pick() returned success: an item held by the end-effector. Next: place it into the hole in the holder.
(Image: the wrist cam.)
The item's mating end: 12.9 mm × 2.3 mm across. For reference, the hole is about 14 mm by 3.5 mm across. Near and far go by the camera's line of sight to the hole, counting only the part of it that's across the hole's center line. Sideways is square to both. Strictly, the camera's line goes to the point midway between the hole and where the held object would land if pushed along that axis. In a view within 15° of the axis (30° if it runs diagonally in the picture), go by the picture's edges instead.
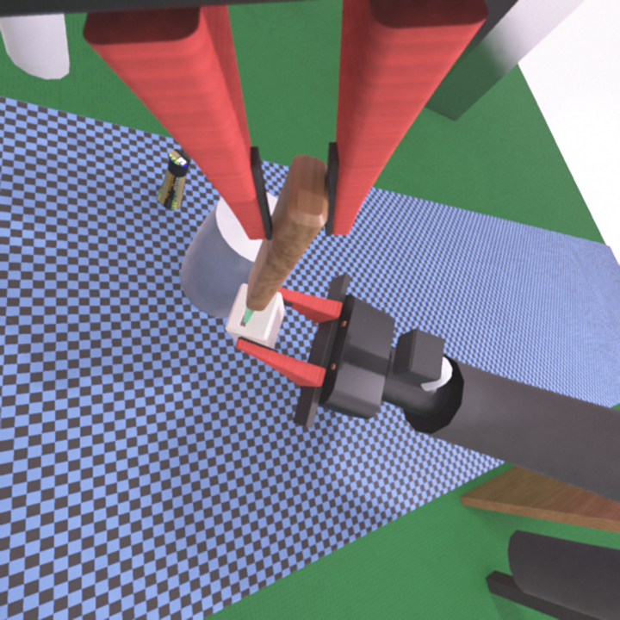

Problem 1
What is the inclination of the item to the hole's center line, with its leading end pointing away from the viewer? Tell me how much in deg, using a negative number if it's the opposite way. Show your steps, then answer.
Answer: Leading end at [245, 315]
50 mm back along its center line: [257, 292]
If it were straight, that would be at [226, 281]
The difference has a component of 21.0 px toward the viewer
At about 1.78 px/mm, that's 21.0 / 1.78 = 11.8 mm
Its back end leans asin(11.8 / 50) = 14° that way, so its leading end points away from the viewer
Answer: 14
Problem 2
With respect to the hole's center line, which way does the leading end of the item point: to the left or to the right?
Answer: left
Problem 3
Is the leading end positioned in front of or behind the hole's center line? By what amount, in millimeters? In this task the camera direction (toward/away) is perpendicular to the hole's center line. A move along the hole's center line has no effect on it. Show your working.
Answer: Leading end at [245, 315], hole at [245, 315]
Gap along the axis ≈ 5.3 mm
Pushed straight in, it lands at [246, 318]
Its miss has a component of 2.8 px toward the viewer
Scale that way ≈ 1.39 px/mm
Offset = 2.8 / 1.39 = 2.0 mm
Answer: in front, 2.0 mm
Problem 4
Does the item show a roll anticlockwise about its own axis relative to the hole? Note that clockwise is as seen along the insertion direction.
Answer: yes
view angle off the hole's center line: 23 degrees
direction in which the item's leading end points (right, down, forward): [-0.29, 0.24, 0.93]
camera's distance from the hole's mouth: 21.8 cm
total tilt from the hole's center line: 19 degrees
